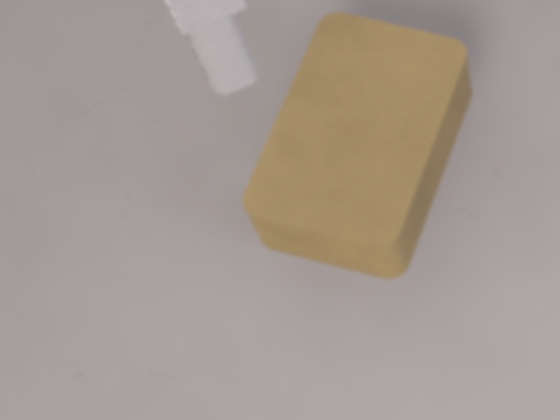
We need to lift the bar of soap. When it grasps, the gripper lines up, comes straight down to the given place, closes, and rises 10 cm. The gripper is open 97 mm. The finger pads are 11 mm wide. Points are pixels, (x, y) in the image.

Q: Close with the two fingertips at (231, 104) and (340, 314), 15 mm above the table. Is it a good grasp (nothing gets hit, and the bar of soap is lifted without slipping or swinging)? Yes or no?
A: No
